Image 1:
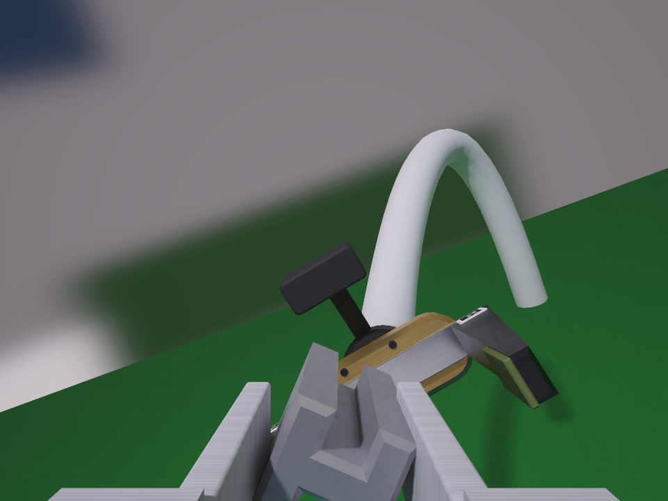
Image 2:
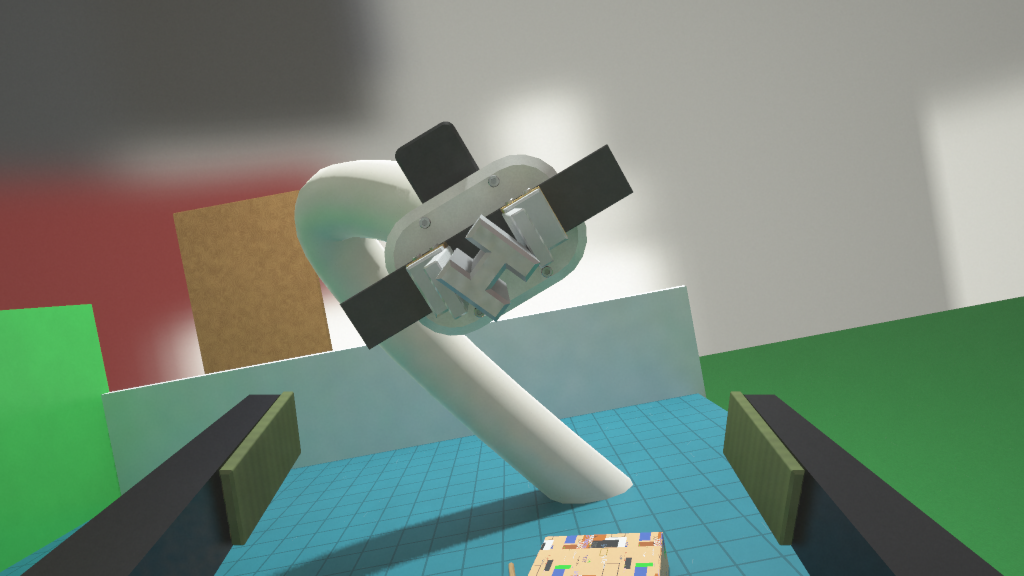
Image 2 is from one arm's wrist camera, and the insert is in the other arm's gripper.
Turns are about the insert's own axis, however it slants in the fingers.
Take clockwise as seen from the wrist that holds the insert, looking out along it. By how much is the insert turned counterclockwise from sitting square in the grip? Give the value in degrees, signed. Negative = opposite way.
-23
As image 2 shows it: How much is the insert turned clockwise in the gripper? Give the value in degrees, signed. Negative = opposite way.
-23
